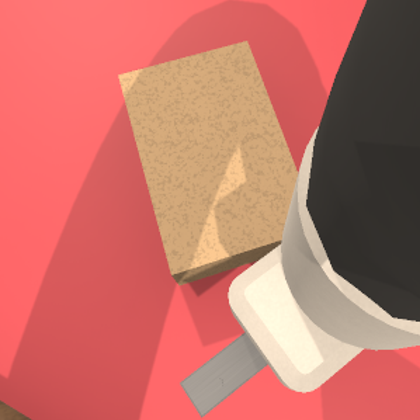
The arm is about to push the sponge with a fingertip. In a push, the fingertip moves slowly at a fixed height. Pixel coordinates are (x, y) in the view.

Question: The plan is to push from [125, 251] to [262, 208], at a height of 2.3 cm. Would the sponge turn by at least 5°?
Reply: Yes
